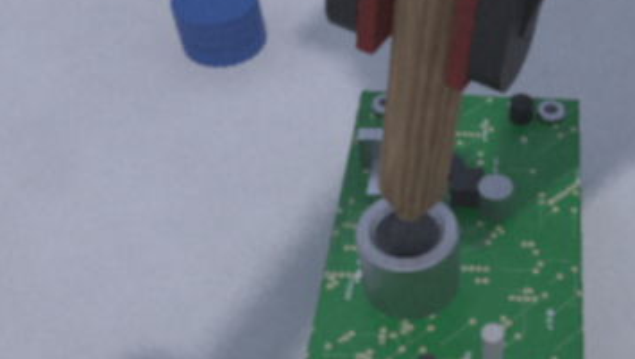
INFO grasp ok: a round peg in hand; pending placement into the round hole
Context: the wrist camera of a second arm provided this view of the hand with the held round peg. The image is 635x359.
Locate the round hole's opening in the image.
[407, 229]
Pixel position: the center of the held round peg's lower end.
[408, 213]
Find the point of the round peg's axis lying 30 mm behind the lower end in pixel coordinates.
[430, 45]
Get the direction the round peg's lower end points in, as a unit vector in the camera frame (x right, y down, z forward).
[-0.17, 0.69, 0.70]
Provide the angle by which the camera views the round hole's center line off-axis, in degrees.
40 degrees
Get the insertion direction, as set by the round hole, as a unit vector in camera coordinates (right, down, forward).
[-0.02, 0.67, 0.75]
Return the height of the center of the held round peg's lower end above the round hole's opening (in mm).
5 mm
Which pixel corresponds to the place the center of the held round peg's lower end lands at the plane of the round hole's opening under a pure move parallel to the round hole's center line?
[410, 237]
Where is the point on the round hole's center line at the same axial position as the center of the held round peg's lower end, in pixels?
[404, 205]
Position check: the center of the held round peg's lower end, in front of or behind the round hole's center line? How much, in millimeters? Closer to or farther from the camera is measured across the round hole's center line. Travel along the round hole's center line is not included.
In front, 2 mm
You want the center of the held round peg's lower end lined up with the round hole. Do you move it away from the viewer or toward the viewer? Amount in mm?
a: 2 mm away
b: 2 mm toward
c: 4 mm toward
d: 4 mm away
a
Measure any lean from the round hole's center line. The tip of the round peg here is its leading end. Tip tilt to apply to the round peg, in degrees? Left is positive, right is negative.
-8°
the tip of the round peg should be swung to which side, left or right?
right
